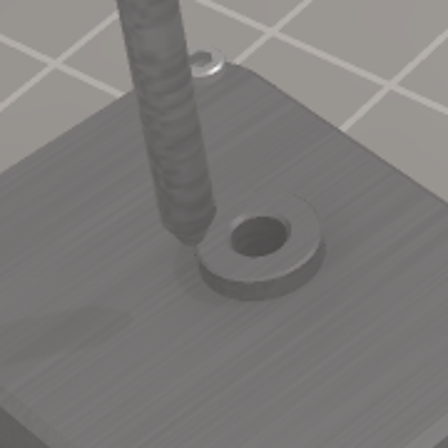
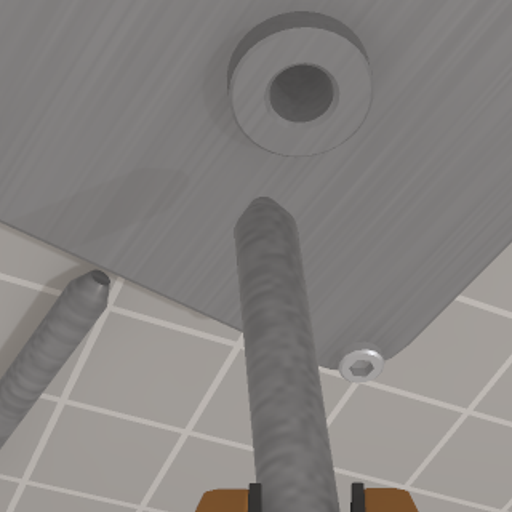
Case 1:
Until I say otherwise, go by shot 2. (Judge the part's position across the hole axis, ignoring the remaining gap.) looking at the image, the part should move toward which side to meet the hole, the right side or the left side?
the right side

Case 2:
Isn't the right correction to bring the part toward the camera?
Yes

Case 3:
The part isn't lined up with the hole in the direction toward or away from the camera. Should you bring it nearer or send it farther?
Nearer
